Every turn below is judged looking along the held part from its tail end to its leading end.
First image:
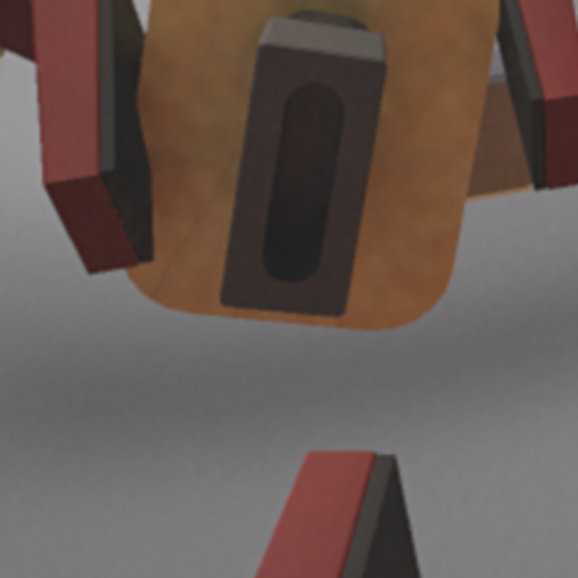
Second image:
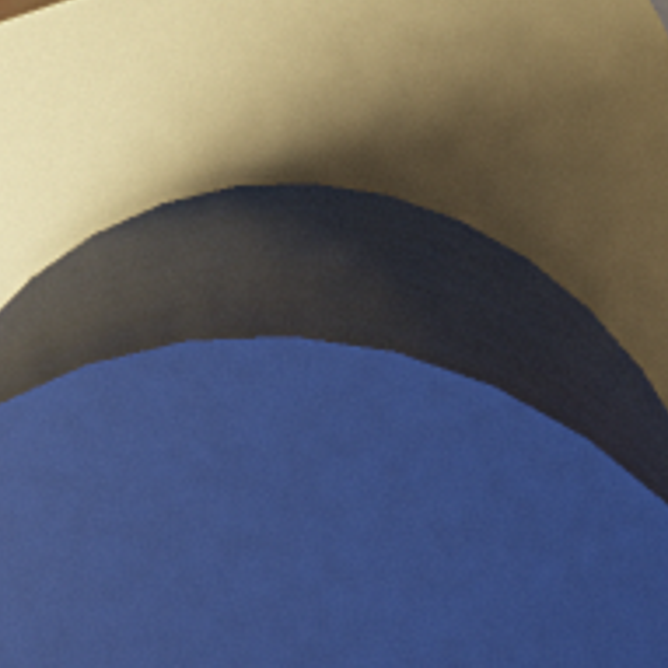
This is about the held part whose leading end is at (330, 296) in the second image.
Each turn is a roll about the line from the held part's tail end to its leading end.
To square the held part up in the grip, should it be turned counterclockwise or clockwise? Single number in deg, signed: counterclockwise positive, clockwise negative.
-18.2

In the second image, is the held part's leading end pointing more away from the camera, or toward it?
Away
